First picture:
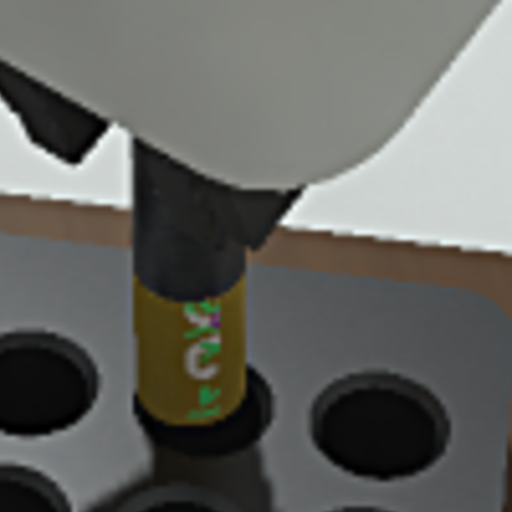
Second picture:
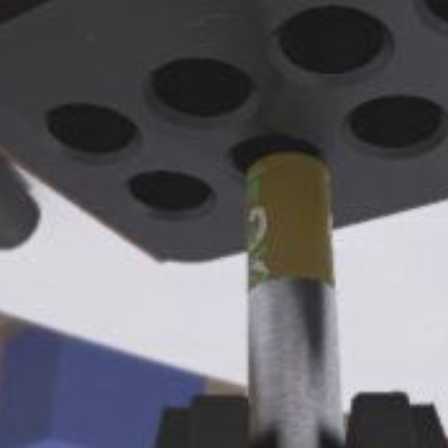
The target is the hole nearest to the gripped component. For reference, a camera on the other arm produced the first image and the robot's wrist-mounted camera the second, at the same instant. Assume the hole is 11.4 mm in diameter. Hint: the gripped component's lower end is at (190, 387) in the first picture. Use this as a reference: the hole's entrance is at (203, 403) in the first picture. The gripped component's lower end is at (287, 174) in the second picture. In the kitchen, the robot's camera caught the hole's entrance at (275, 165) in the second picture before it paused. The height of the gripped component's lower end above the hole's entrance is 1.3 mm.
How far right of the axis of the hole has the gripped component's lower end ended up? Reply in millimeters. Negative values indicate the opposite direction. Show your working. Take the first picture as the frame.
Tip at (190, 387), hole at (203, 403)
Gap along the axis ≈ 1.3 mm
Pushed straight in, it lands at (190, 396)
Its miss has a component of 14.0 px left
Scale that way ≈ 10.39 px/mm
Offset = 14.0 / 10.39 = 1.3 mm
Answer: -1.3
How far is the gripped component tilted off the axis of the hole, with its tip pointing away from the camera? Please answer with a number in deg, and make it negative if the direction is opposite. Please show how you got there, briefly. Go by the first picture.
Tip at (190, 387)
10 mm back along its center line: (190, 316)
If it were straight, that would be at (194, 317)
The difference has a component of 0.9 px farther from the camera
At about 7.92 px/mm, that's 0.9 / 7.92 = 0.1 mm
Its back end leans asin(0.1 / 10) = 1° that way, so its tip points closer to the camera
Answer: -1
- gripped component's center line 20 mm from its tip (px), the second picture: (292, 316)
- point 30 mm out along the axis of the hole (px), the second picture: (269, 387)
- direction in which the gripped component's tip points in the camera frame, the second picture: [0.00, -0.80, 0.59]
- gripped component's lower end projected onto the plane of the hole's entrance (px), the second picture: (287, 165)
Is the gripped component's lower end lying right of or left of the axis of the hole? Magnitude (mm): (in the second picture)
1.6 mm right
